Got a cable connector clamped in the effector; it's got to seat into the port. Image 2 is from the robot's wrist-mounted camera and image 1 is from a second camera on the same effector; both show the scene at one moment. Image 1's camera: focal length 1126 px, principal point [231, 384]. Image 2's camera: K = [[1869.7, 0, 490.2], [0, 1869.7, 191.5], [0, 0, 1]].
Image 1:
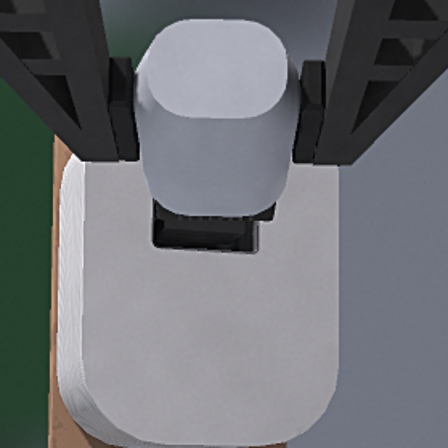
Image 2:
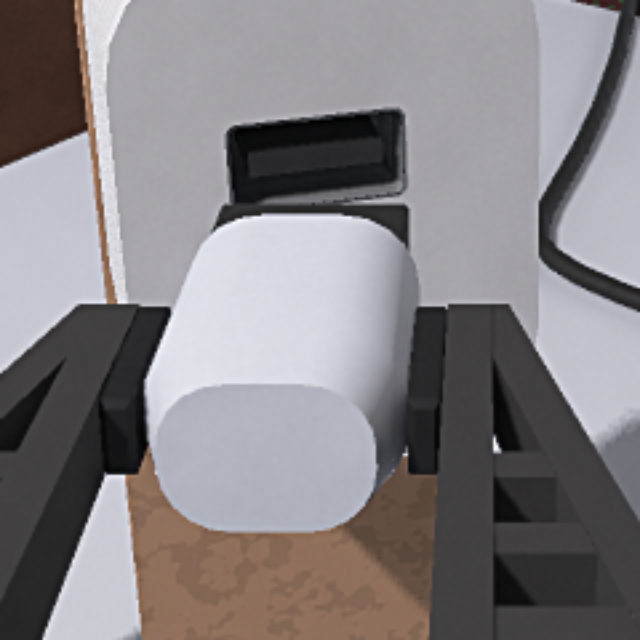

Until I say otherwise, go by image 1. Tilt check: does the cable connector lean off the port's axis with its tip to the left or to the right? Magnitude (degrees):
16° right
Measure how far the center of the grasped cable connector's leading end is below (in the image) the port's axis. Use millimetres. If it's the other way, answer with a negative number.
0
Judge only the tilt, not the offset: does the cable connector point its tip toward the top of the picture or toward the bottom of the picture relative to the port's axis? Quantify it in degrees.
5° down
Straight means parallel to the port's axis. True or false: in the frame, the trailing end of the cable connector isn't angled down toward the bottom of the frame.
True
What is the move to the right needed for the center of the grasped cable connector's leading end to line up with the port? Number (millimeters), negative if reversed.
+3
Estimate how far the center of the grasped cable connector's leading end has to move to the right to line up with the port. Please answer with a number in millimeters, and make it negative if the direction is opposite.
+3
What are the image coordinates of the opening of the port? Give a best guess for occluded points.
[206, 221]
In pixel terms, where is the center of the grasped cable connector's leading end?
[215, 192]
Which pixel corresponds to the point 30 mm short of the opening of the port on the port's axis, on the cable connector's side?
[272, 169]
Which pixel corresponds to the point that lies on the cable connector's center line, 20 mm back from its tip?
[216, 132]
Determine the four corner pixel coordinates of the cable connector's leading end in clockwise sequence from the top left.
[158, 163], [273, 165], [273, 221], [156, 220]
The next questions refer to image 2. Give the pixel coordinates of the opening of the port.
[317, 161]
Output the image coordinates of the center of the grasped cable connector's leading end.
[316, 247]
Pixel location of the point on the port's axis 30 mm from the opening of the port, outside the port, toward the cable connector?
[393, 317]
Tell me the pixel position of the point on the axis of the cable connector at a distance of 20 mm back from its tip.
[291, 350]
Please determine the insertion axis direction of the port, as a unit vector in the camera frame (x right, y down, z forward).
[-0.27, -0.41, 0.87]
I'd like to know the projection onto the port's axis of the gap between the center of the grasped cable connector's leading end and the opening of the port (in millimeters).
17
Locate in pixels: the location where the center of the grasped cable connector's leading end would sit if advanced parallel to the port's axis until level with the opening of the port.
[280, 165]
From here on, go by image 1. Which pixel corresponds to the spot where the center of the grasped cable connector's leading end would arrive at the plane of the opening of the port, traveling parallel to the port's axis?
[184, 220]
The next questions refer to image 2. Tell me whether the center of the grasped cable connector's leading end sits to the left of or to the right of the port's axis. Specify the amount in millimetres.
3 mm left
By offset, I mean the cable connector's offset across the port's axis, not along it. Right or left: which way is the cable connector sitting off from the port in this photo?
left
